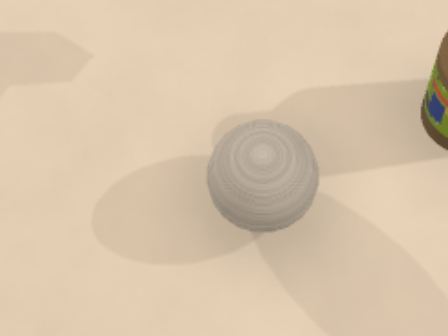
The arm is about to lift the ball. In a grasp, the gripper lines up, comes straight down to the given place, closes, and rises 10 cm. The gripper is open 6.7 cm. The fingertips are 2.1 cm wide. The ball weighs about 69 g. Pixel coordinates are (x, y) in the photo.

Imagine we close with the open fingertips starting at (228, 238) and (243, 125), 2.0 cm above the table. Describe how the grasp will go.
It's held firmly, and lifts cleanly.
